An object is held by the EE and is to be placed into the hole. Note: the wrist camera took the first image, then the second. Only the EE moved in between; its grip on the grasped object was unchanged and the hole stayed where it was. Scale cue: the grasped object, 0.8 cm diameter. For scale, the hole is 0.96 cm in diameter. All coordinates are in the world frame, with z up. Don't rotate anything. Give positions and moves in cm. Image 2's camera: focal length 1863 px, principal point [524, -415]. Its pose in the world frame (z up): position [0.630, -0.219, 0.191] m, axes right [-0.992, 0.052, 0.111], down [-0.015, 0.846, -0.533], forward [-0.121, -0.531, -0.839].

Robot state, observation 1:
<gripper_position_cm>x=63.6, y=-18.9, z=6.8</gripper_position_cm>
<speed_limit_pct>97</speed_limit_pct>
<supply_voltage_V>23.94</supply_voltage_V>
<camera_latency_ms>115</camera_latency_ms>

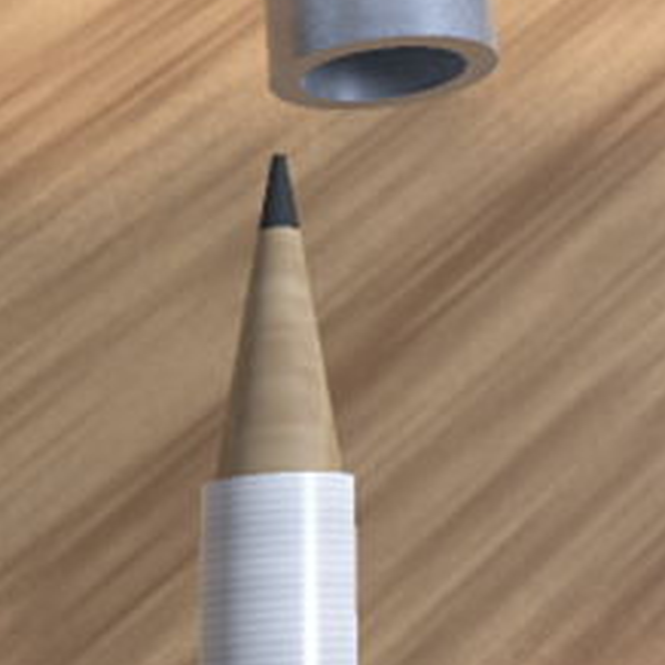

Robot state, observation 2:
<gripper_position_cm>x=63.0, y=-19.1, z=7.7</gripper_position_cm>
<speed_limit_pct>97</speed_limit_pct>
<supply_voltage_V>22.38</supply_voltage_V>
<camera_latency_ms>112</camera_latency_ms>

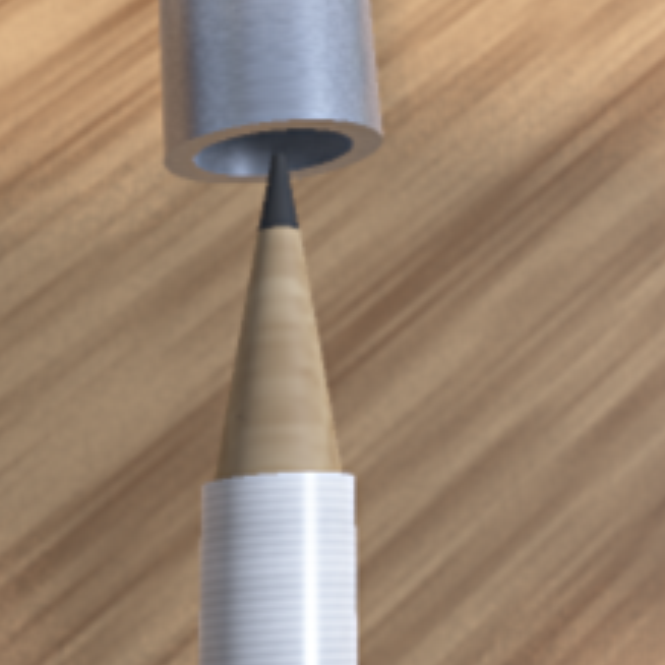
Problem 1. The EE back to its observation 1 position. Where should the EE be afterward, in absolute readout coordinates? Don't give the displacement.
x=63.6, y=-18.9, z=6.8

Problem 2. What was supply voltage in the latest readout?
22.38 V

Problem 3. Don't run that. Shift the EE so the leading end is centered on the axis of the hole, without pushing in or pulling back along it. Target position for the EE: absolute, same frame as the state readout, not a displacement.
x=63.0, y=-19.1, z=7.2
